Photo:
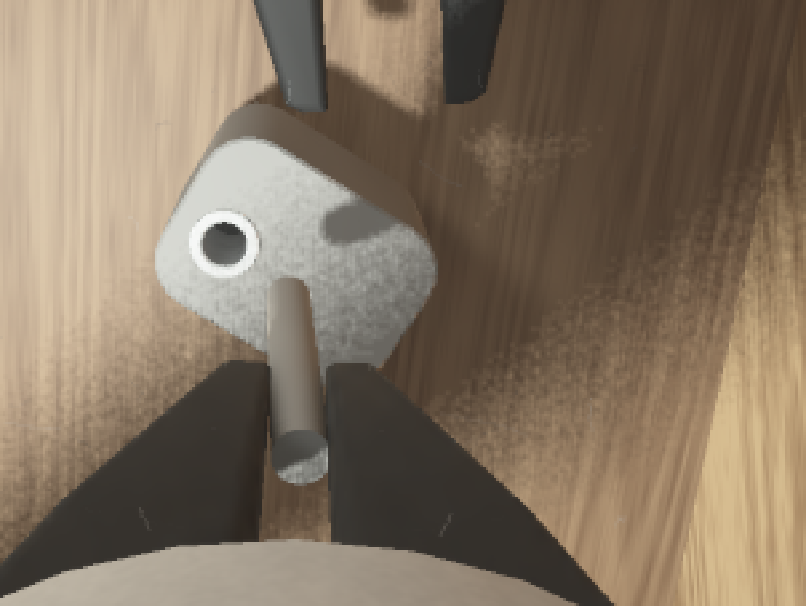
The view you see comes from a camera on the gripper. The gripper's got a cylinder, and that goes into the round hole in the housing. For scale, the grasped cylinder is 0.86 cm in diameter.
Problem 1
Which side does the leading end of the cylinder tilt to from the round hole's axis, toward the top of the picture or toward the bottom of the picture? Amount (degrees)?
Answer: 1° up
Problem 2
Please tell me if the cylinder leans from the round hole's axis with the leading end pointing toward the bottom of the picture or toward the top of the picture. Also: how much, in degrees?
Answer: 1° up
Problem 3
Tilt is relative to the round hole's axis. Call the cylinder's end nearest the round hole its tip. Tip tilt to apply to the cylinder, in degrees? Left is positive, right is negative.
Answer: -2°
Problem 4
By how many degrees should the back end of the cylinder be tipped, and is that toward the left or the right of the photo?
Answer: 2°, toward the left.
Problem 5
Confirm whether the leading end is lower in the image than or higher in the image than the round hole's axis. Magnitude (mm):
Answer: 1.8 mm lower
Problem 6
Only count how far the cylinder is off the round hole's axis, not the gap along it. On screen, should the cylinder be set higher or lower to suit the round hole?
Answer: higher
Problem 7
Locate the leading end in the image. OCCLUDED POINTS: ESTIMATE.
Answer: (288, 296)
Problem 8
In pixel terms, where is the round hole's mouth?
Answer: (224, 244)
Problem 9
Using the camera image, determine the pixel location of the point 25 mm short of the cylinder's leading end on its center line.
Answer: (291, 340)
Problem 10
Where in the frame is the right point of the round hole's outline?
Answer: (247, 244)
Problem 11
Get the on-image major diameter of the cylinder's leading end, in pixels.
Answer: 43
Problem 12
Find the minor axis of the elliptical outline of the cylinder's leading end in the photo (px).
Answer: 41
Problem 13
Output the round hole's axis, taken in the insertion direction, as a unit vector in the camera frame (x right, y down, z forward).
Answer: [0.01, -0.34, 0.94]
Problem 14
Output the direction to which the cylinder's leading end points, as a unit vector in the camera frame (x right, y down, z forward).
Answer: [-0.03, -0.35, 0.93]
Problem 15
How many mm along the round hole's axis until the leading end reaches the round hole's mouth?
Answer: 33.6 mm
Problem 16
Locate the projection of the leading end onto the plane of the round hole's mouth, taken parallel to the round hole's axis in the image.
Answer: (290, 252)
